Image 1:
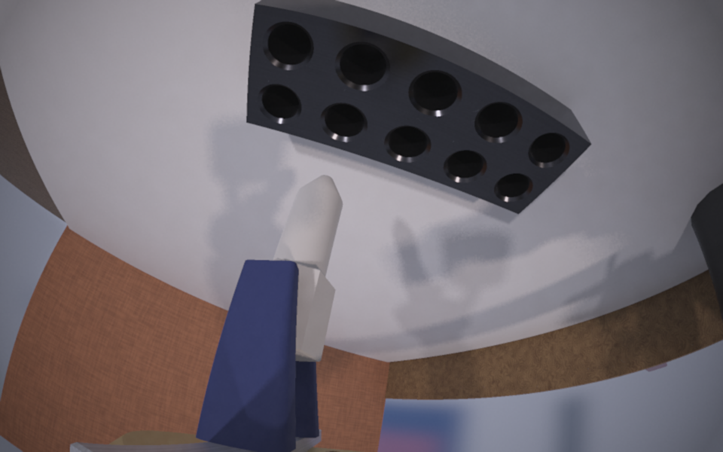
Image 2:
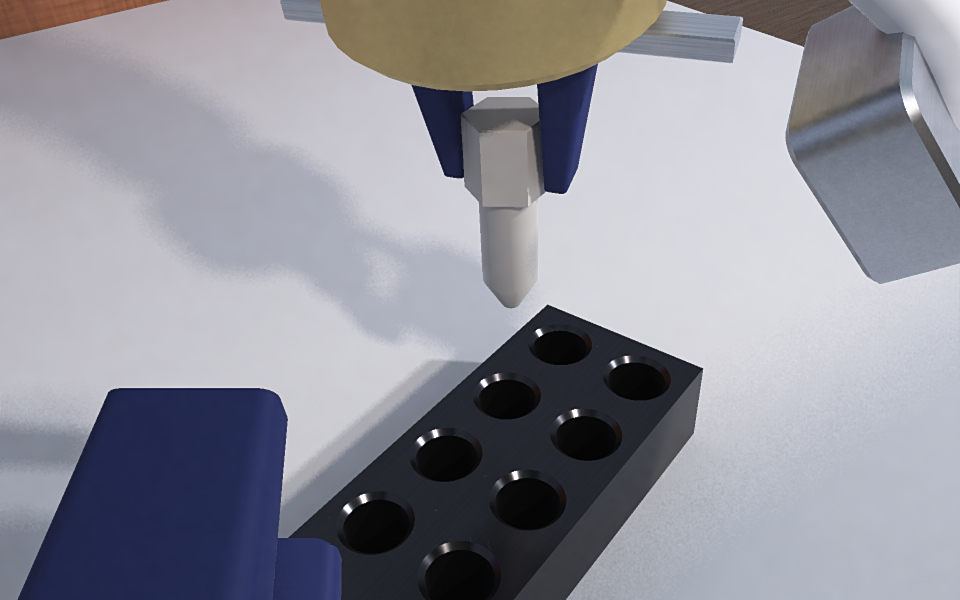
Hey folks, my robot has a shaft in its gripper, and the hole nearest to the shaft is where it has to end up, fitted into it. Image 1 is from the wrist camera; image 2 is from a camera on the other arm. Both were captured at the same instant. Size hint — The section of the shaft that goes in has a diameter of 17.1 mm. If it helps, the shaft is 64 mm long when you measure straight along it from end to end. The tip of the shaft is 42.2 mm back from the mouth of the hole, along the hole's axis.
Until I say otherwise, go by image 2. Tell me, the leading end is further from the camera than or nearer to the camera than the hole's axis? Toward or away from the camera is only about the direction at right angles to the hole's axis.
Nearer
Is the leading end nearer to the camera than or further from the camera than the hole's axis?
Nearer
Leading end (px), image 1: [326, 180]
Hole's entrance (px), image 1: [343, 123]
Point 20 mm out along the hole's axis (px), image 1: [334, 148]
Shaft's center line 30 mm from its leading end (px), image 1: [305, 247]
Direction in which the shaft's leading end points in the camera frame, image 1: [0.15, -0.81, 0.57]
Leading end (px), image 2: [511, 302]
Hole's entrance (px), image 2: [506, 395]
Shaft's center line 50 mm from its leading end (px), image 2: [507, 160]
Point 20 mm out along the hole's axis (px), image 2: [505, 351]
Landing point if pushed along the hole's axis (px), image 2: [513, 400]
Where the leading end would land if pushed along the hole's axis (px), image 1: [346, 118]
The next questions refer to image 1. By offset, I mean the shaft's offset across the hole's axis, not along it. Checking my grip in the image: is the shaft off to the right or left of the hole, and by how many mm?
Right, 0.7 mm
